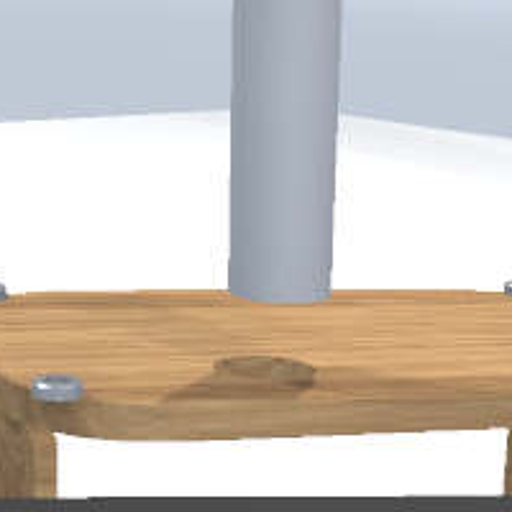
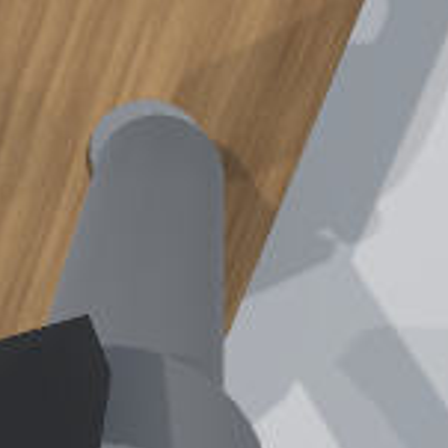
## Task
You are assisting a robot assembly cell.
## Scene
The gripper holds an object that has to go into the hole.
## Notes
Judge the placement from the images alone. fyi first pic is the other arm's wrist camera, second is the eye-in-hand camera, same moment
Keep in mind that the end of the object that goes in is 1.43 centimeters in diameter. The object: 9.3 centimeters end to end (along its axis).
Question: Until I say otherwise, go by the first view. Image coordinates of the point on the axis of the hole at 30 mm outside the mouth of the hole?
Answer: (272, 152)
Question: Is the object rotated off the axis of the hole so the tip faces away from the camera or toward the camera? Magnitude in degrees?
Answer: Away, 1 degree
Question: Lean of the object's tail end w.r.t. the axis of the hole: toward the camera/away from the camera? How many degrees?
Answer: Toward, 1 degree
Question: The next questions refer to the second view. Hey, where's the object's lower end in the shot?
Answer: (159, 177)
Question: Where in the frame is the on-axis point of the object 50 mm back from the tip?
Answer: (135, 337)
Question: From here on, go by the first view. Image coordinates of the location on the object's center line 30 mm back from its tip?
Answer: (285, 68)
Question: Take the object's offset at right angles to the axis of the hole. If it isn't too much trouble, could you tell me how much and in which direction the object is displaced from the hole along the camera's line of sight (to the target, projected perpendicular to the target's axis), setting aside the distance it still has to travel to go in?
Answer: 1.1 mm toward the camera
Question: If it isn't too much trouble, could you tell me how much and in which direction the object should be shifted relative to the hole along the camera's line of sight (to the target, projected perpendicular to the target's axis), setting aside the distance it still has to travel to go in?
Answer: 1.1 mm away from the camera
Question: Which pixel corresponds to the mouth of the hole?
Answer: (264, 368)
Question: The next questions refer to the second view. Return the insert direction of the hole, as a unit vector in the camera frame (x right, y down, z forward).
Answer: [-0.01, -0.29, 0.96]
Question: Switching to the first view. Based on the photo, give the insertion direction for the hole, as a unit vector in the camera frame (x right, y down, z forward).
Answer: [-0.08, 0.94, 0.34]
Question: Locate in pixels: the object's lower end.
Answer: (279, 292)
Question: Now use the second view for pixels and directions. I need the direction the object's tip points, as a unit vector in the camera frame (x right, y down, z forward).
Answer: [-0.02, -0.31, 0.95]
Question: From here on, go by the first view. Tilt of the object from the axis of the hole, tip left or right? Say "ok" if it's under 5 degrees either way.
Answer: ok
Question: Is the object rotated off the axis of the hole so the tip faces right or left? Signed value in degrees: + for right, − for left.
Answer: +1
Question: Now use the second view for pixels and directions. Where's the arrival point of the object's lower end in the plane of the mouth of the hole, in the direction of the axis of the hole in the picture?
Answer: (163, 154)
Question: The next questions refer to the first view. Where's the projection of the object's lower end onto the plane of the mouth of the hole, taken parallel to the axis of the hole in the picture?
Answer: (276, 370)
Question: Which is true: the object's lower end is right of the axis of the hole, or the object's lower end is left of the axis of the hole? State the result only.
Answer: Right
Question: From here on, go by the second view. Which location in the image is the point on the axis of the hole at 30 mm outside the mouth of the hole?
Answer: (132, 229)
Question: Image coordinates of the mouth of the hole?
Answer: (147, 160)
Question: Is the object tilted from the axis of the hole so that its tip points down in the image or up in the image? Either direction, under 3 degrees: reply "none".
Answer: none
